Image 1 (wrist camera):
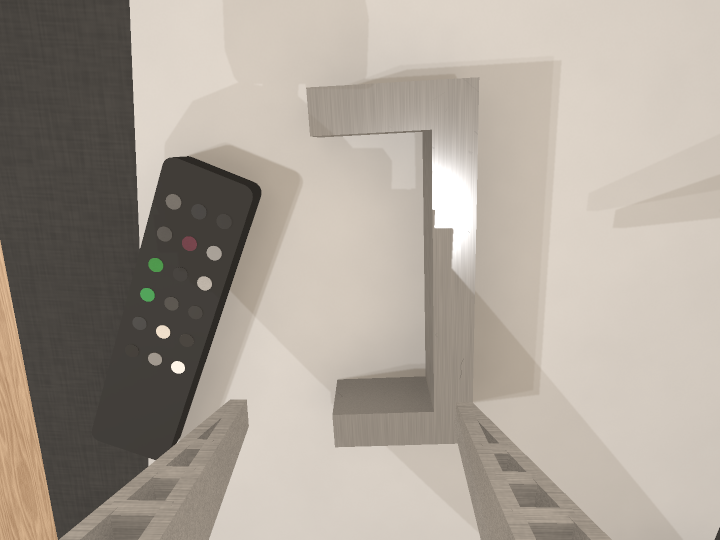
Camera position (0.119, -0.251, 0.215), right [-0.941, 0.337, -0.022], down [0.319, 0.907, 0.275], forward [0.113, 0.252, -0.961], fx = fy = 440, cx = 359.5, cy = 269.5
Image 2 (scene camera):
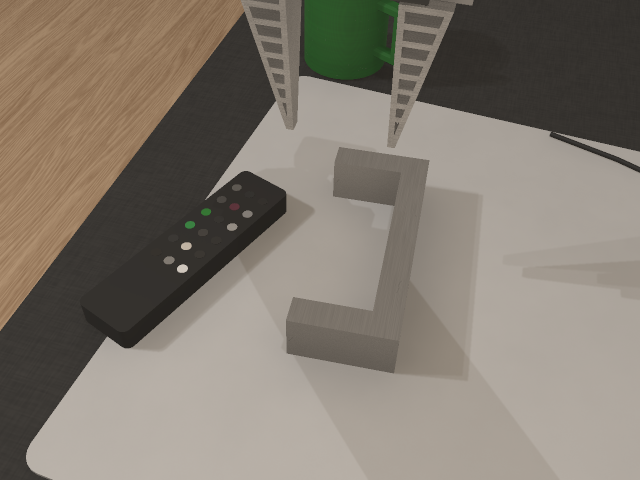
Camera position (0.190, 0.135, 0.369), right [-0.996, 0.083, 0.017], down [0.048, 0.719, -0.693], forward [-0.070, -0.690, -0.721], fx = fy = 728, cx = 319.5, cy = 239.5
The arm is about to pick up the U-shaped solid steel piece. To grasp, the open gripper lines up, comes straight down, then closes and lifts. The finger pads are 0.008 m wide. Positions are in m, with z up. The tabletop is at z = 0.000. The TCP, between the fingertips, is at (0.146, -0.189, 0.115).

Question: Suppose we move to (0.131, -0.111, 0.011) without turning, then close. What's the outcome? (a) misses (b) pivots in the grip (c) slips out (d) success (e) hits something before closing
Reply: e
